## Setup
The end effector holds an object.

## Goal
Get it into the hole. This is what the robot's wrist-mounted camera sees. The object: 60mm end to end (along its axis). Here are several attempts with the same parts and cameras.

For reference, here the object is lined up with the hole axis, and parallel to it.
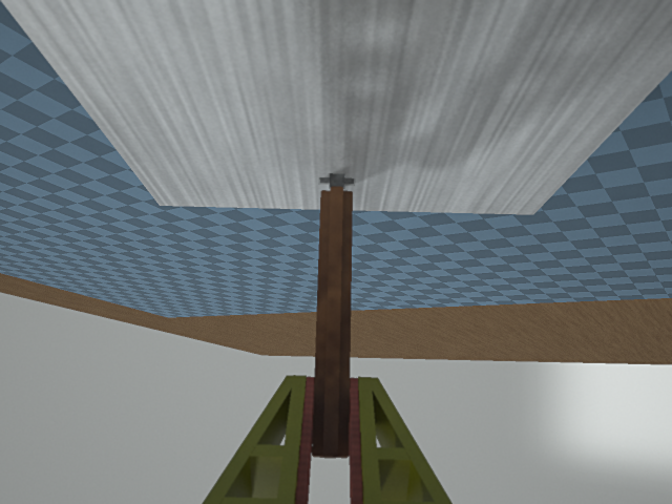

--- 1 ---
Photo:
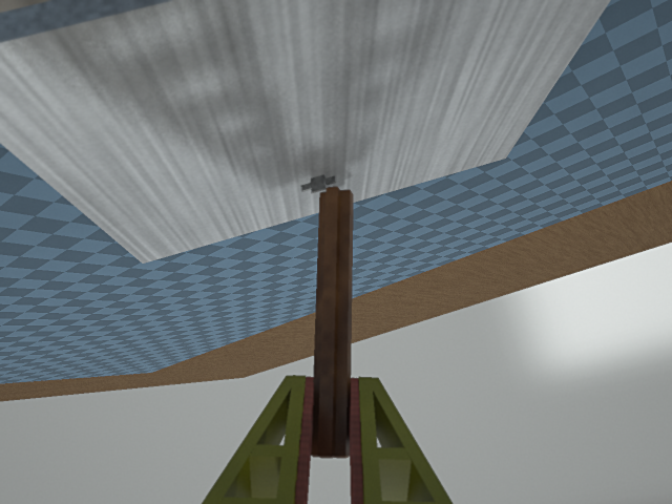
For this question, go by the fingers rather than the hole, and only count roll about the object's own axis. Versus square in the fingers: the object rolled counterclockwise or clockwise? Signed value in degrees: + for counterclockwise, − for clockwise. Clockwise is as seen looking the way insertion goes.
17

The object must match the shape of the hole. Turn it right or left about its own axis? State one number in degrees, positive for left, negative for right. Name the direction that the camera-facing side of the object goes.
-17

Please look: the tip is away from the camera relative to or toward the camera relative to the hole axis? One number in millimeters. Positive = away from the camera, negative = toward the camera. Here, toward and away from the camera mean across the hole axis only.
2.6

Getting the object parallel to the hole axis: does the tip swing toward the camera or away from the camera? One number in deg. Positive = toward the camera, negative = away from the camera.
3

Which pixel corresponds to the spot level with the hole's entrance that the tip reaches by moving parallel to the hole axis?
(333, 183)

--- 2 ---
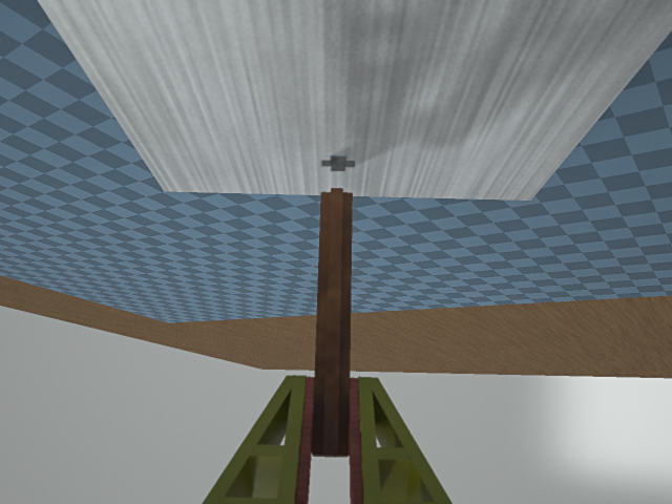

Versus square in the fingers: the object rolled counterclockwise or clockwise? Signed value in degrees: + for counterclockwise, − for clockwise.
0

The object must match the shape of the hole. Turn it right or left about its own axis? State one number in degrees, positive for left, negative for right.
0

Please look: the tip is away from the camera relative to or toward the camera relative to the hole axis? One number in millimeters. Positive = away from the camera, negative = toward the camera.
-0.2

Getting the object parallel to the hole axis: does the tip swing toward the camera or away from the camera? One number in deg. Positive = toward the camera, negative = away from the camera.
0

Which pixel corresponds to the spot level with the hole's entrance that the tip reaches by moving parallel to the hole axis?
(337, 164)

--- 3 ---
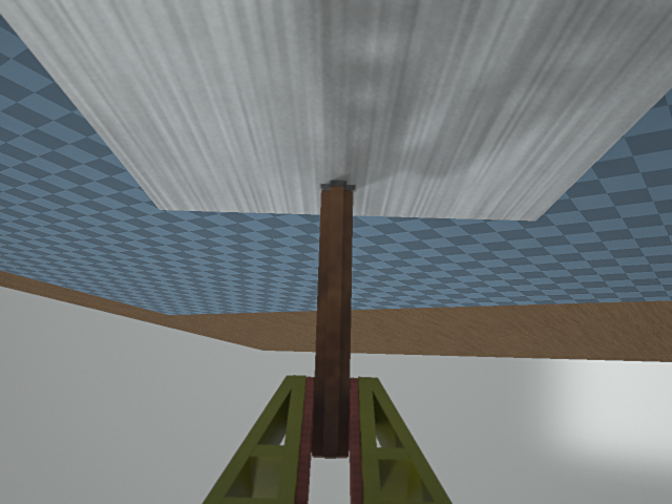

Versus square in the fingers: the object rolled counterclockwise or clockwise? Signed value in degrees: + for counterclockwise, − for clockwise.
0

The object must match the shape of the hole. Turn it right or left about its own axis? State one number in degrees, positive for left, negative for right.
0

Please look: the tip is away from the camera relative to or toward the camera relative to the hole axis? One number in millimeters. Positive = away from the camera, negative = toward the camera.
0.0

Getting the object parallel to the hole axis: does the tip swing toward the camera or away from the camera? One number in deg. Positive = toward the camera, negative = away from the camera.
0

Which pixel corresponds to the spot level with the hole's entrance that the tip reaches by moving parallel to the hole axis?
(337, 187)

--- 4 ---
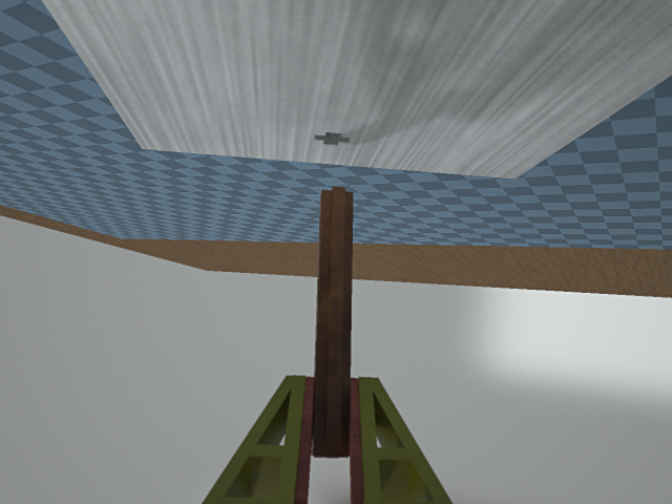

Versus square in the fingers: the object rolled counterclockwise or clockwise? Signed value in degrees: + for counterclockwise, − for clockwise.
-8

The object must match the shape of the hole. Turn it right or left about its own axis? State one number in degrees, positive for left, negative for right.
2

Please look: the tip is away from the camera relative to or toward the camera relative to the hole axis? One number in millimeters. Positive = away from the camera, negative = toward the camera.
2.4

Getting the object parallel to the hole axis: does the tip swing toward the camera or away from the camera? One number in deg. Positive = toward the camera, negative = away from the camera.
8

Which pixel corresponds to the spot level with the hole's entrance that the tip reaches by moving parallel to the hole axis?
(339, 143)

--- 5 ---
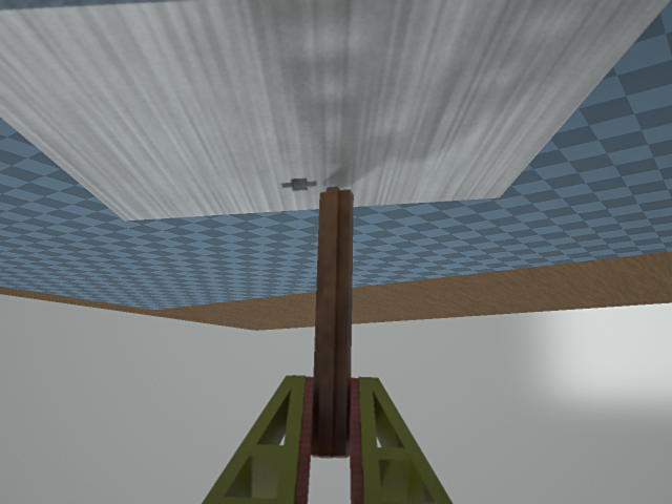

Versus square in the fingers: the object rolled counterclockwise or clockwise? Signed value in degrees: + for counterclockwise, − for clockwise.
18

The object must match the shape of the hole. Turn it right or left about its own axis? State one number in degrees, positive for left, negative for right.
-18

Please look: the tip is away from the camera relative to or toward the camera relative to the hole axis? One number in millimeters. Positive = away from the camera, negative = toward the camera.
0.3

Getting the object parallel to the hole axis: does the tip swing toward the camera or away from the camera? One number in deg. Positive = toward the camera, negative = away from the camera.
3

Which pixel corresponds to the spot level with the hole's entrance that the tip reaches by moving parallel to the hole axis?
(336, 183)

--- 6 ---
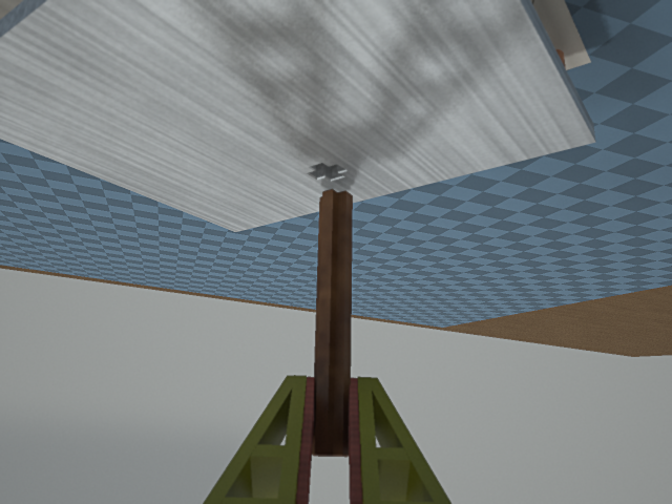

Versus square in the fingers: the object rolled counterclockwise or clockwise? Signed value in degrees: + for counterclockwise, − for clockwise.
32

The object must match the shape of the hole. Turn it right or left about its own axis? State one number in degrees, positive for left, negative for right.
4

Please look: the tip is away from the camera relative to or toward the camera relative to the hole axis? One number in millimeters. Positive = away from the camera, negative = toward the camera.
8.0

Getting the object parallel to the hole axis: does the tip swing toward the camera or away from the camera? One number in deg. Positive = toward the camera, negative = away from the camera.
2

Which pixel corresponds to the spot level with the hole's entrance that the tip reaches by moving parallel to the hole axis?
(336, 186)
